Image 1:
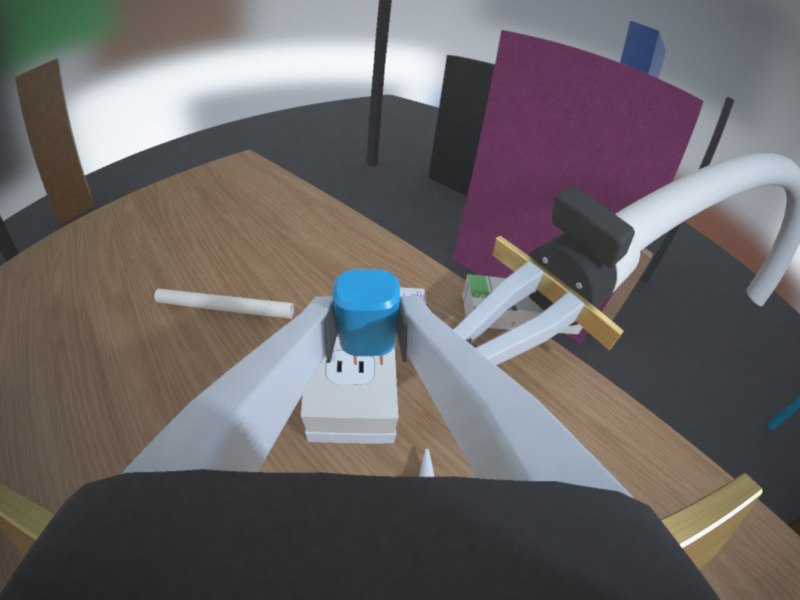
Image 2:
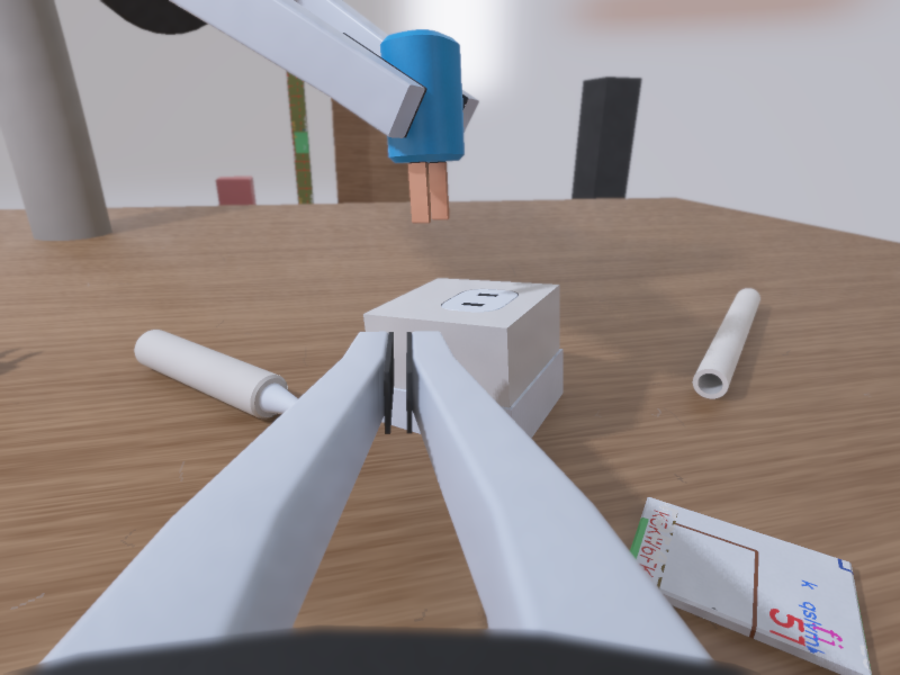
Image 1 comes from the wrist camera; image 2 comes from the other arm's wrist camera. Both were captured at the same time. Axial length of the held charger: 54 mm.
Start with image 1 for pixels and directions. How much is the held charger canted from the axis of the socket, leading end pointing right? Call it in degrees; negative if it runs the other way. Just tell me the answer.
3

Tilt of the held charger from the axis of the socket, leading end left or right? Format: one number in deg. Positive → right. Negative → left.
3

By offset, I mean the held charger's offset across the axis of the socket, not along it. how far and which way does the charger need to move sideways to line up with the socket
10 mm left

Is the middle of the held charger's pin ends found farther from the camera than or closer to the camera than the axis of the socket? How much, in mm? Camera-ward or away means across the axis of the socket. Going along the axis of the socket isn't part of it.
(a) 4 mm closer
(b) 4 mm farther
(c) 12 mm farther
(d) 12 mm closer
d

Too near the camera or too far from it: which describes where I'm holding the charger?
Too near the camera.
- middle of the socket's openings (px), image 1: [350, 366]
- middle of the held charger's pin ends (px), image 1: [368, 359]
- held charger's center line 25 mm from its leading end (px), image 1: [367, 330]
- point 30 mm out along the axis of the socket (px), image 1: [349, 338]
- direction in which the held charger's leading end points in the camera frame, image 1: [-0.06, 0.65, 0.76]
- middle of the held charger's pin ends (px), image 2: [431, 221]
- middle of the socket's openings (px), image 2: [480, 299]
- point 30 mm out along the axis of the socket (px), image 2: [476, 214]
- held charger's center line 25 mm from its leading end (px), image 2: [426, 141]
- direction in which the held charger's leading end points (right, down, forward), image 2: [0.05, 0.95, 0.30]
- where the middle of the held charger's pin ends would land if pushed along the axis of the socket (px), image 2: [438, 304]
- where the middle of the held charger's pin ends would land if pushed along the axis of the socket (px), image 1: [367, 385]

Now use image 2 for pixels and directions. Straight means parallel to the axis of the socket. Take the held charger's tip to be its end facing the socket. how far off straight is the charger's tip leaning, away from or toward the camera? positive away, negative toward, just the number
-2°

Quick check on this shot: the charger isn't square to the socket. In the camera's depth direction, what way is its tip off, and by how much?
Toward the camera, 2°
